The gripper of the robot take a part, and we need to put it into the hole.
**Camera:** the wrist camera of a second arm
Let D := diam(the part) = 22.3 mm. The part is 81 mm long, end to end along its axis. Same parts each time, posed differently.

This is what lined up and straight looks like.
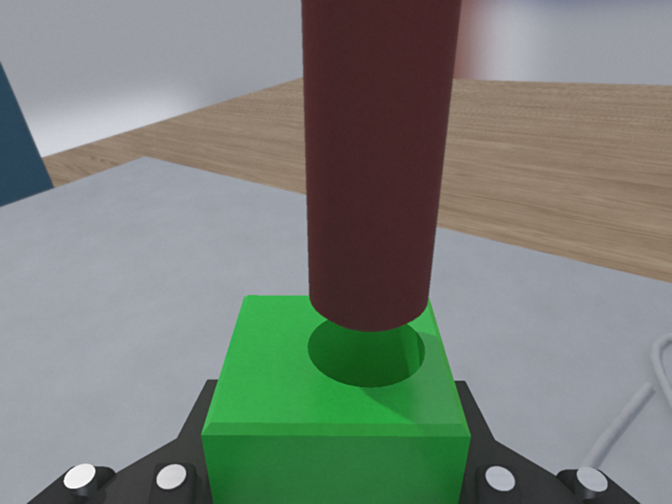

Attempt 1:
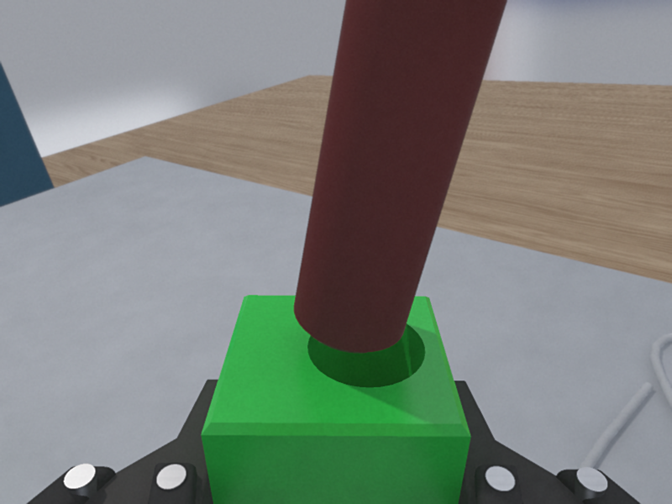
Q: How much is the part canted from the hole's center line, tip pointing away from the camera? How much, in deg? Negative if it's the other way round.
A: 0

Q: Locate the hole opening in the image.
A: x=366, y=345

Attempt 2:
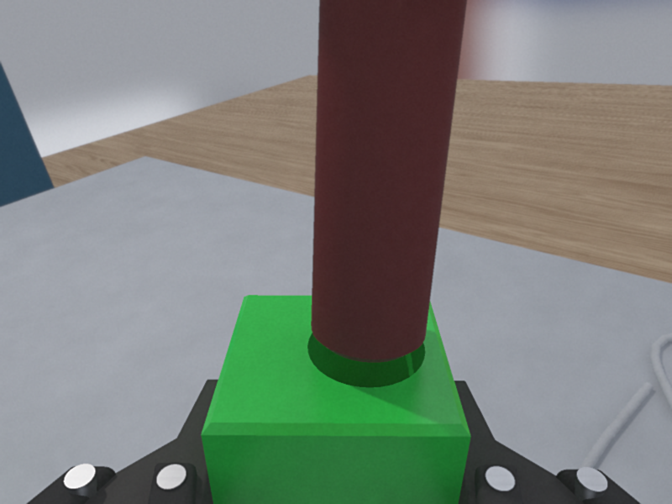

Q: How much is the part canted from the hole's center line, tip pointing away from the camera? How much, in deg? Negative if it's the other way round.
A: -7

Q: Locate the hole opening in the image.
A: x=366, y=345

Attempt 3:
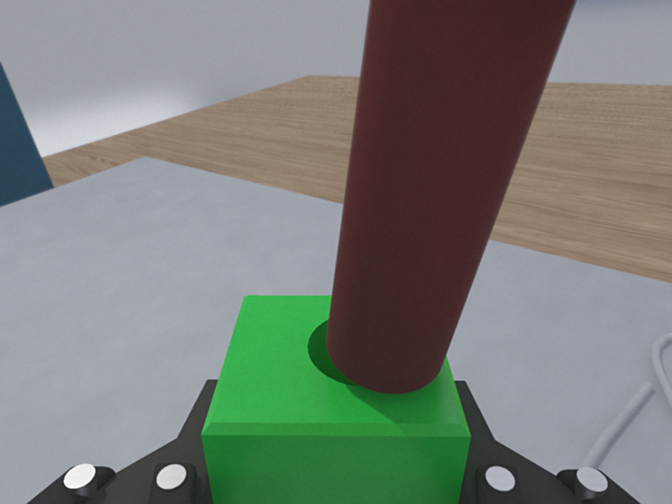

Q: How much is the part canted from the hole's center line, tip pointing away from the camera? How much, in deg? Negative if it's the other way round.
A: 9

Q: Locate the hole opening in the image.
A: x=366, y=345

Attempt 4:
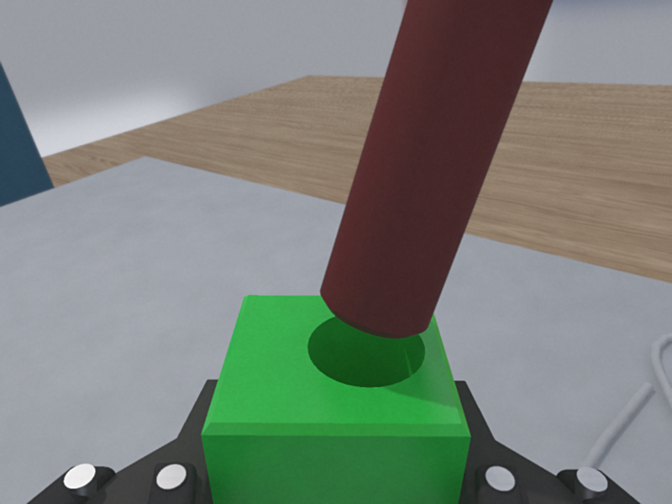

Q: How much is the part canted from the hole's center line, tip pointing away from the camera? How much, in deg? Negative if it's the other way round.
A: -12

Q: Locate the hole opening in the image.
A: x=366, y=345

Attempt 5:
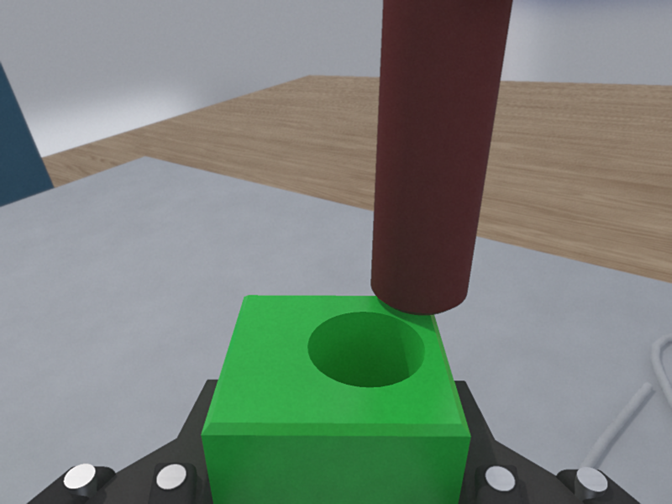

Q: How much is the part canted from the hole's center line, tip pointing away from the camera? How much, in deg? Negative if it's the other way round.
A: 0

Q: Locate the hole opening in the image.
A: x=366, y=345

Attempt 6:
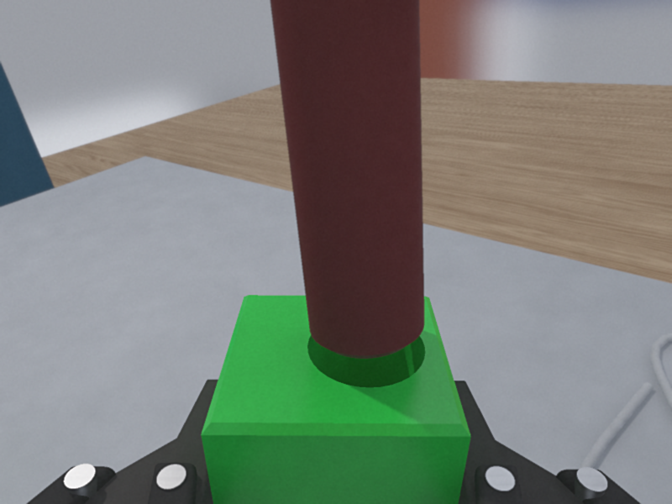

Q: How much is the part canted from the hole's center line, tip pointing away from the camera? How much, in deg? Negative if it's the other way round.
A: -5

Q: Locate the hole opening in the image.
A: x=366, y=345

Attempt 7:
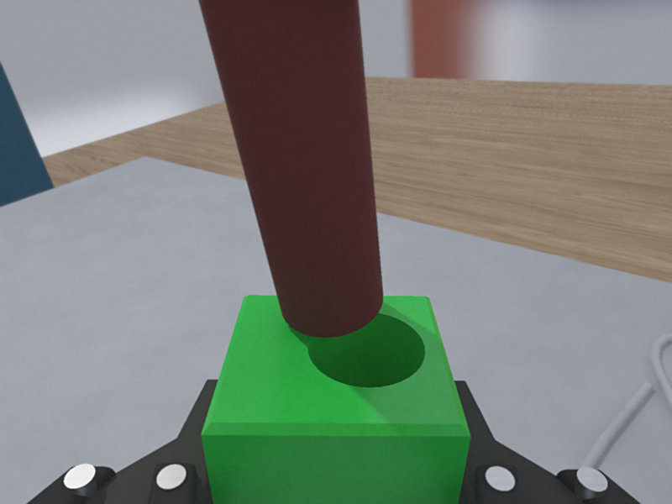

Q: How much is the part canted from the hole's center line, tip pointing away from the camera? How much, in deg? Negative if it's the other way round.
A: 10

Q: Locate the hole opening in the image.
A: x=366, y=345
